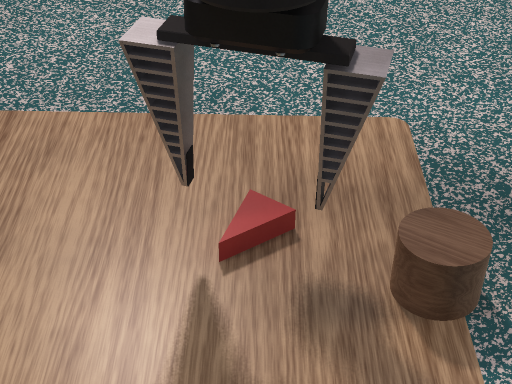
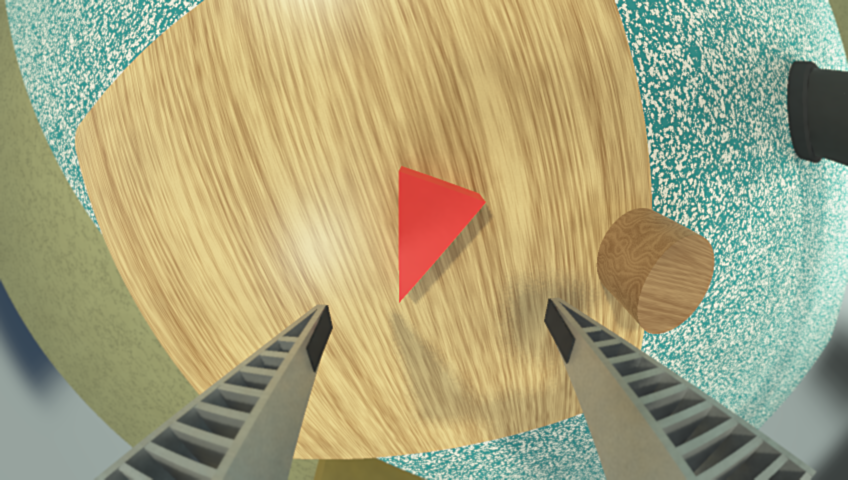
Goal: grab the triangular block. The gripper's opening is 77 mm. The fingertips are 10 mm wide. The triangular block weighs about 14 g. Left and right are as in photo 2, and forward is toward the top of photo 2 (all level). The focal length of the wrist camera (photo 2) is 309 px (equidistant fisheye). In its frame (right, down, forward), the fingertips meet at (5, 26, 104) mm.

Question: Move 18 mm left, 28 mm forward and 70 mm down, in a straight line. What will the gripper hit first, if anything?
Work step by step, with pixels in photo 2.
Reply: Path of the gripper's tip: (439, 316) to (400, 191)
Height above the table: 47 mm to -23 mm
After 52 mm, a finger hits the table at (495, 210).
Answer: The table
